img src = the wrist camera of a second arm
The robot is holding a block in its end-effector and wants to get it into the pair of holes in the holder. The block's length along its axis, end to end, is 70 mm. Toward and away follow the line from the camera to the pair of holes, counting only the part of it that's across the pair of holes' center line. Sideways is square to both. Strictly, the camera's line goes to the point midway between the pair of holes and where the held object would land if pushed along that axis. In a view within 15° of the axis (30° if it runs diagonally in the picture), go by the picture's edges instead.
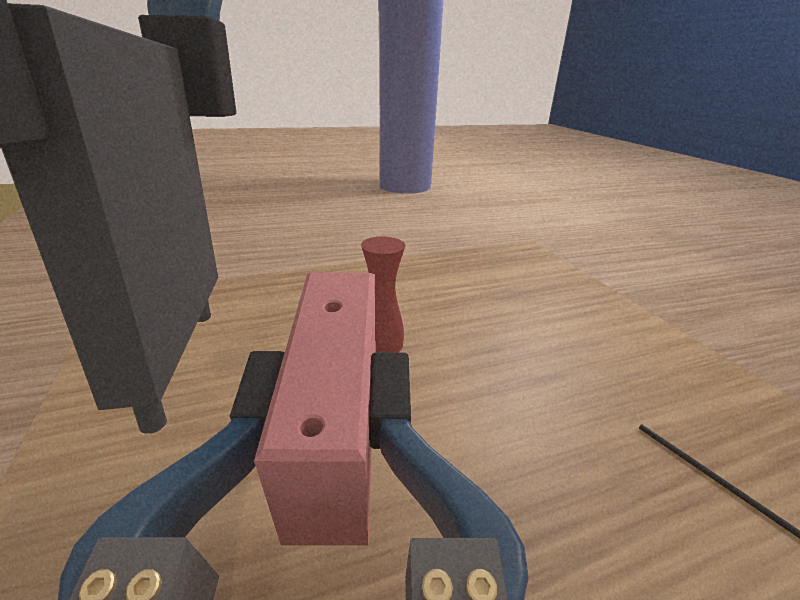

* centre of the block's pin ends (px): [182, 362]
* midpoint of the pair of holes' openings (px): [323, 356]
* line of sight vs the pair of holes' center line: 45.4 deg
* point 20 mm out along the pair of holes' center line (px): [317, 298]
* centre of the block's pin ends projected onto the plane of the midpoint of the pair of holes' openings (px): [189, 379]
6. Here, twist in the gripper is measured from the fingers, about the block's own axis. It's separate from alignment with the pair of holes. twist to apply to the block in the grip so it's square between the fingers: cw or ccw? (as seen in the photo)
cw
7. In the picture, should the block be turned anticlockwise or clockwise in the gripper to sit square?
clockwise
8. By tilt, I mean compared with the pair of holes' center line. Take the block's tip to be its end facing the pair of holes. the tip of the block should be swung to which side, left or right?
right
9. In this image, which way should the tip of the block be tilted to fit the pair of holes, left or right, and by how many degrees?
Right, 4.4 degrees
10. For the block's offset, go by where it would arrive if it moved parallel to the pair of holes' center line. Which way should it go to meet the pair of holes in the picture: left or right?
Right
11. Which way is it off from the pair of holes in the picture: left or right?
Left
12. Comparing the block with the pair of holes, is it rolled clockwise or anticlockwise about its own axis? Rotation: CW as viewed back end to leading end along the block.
anticlockwise
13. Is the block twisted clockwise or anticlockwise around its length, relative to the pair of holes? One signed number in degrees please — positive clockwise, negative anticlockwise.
-10.0
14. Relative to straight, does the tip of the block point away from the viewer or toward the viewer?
toward
